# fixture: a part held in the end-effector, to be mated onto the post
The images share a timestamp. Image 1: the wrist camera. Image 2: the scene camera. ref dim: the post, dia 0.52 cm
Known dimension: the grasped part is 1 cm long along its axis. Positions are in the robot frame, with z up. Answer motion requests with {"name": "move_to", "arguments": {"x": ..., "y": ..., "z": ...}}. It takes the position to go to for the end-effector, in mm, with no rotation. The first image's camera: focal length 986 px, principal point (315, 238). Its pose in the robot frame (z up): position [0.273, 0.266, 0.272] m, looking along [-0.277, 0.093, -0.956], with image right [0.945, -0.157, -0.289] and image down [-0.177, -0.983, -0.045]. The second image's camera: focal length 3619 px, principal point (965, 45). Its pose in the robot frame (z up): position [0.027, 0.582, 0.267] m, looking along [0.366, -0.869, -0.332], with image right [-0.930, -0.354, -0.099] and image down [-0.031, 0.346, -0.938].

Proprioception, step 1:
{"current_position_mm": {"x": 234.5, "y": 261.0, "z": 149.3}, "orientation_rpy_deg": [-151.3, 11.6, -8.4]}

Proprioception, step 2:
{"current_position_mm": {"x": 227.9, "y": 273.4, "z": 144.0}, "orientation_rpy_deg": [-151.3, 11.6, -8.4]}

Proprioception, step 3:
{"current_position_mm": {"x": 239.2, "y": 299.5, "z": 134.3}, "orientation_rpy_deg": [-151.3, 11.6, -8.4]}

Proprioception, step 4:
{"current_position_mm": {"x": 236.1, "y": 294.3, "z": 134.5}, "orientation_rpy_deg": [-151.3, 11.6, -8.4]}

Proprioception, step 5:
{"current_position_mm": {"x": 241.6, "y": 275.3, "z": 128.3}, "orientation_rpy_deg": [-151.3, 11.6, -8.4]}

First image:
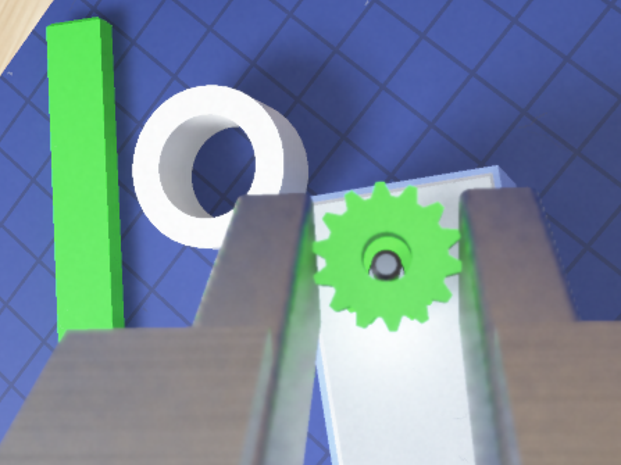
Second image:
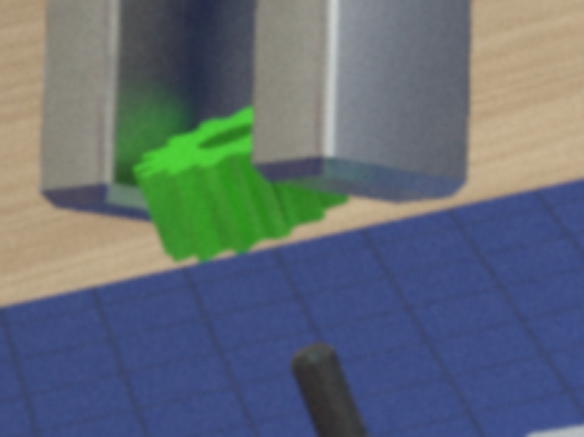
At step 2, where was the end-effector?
{"x": 227.9, "y": 273.4, "z": 144.0}
